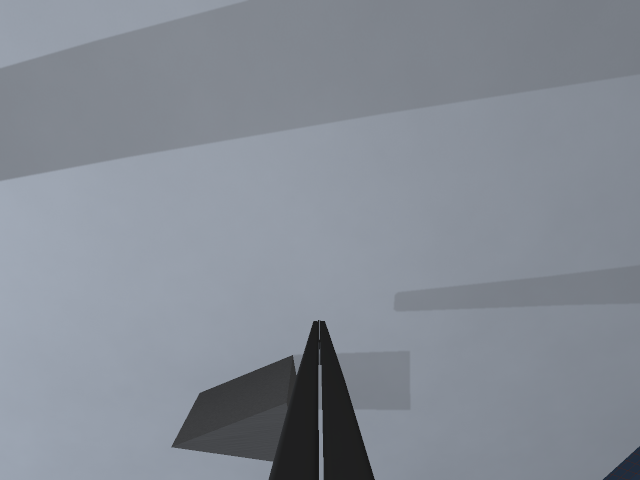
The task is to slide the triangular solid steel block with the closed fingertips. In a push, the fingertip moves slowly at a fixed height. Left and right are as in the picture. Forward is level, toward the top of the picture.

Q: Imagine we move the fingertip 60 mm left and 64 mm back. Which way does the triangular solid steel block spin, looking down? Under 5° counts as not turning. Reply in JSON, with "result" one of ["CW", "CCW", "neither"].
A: {"result": "CCW"}

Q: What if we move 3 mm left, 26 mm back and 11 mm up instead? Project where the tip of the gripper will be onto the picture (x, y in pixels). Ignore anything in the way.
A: (314, 382)

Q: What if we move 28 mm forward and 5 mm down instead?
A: (319, 281)

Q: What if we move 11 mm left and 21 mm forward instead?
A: (299, 297)

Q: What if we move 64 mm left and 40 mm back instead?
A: (214, 386)
